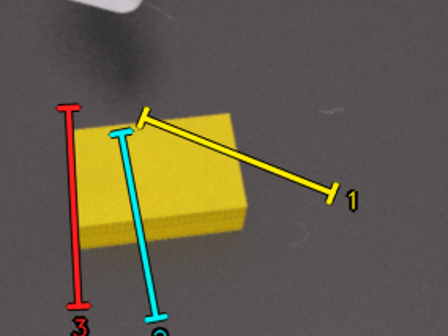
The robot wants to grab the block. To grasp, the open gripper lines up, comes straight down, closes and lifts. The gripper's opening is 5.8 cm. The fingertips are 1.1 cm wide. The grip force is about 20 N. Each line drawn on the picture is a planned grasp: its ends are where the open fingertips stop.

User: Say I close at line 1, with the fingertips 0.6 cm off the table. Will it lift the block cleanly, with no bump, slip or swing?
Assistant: No.
